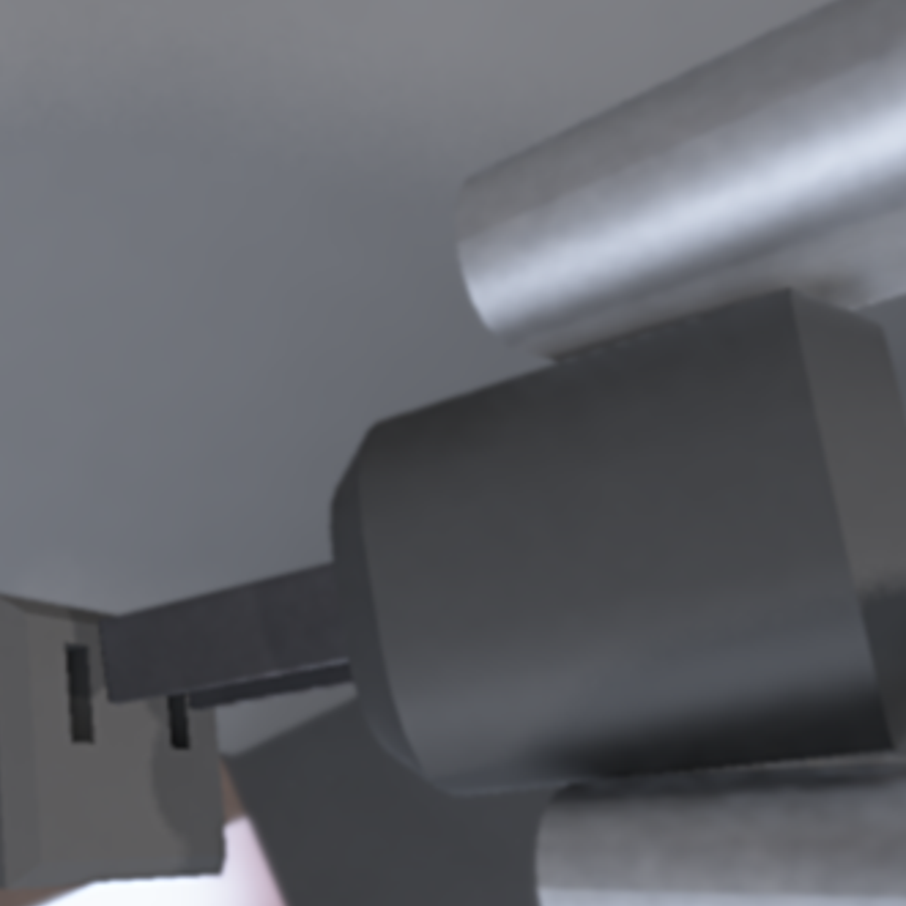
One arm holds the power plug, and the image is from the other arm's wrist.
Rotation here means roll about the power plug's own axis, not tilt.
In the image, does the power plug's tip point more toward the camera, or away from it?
away

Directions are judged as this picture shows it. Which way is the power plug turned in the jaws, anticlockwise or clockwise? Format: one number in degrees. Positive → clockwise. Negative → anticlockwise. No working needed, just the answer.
3

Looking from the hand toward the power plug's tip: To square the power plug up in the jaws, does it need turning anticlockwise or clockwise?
anticlockwise
